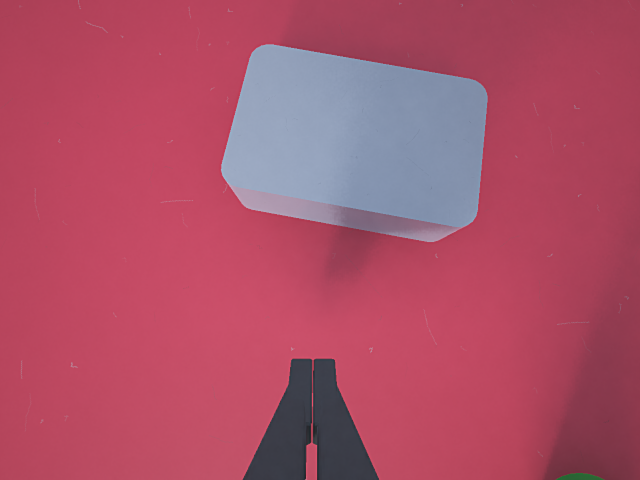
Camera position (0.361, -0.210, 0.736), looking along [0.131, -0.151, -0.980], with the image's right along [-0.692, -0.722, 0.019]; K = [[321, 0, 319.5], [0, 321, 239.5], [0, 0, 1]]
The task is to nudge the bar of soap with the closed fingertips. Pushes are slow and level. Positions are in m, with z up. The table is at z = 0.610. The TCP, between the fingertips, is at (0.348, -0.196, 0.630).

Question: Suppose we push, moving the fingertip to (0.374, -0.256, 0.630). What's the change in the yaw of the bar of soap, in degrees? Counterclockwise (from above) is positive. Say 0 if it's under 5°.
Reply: 13

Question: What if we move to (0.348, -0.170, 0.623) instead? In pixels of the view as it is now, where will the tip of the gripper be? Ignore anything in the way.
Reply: (253, 423)

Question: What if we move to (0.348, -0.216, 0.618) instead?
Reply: (352, 320)
